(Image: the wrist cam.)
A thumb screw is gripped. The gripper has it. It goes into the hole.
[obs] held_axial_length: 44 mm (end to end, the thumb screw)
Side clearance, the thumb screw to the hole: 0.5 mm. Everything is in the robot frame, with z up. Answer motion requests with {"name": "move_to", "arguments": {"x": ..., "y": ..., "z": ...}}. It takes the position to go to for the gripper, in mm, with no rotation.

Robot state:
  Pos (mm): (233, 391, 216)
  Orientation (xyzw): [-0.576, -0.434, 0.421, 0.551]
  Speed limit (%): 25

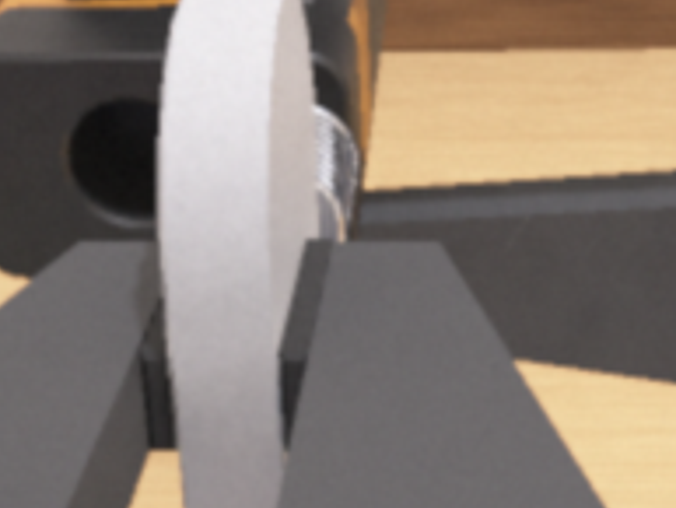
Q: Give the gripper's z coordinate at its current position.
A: 216 mm
